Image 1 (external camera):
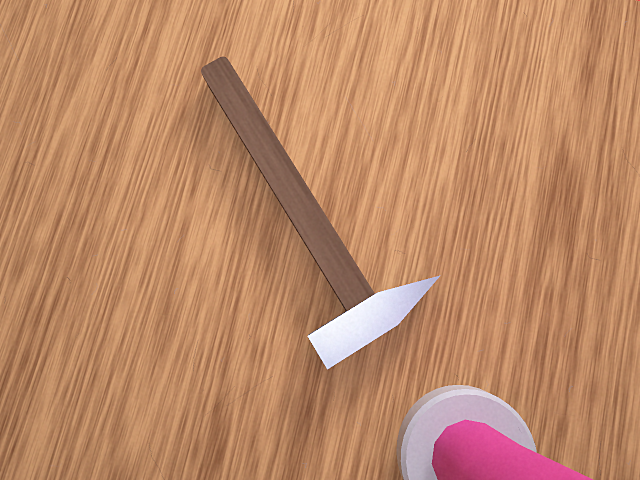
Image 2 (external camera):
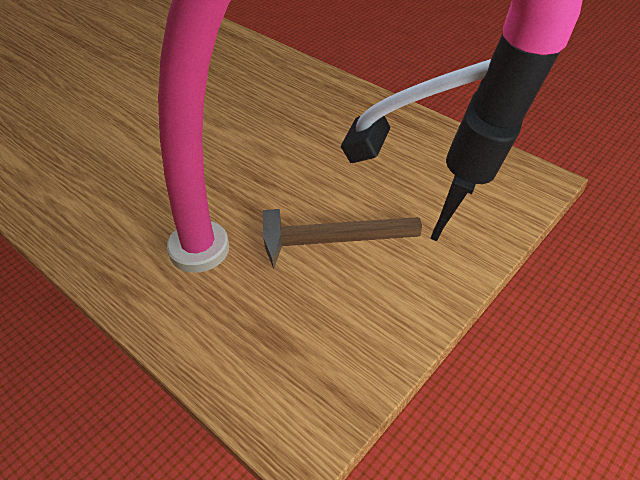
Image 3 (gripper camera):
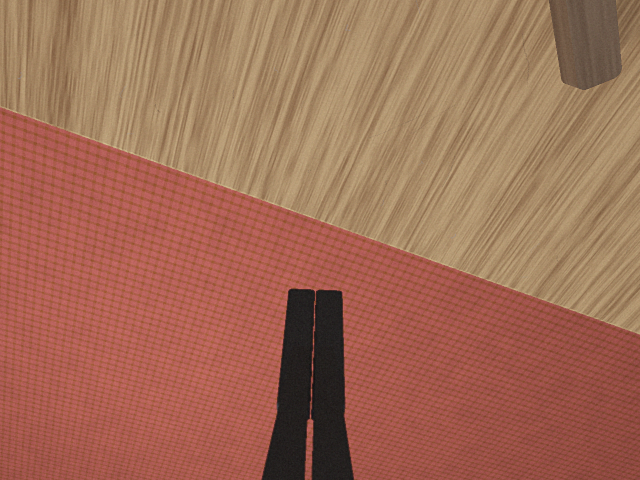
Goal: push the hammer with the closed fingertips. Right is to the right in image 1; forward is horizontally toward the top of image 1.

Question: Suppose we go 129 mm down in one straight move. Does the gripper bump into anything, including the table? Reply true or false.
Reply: false
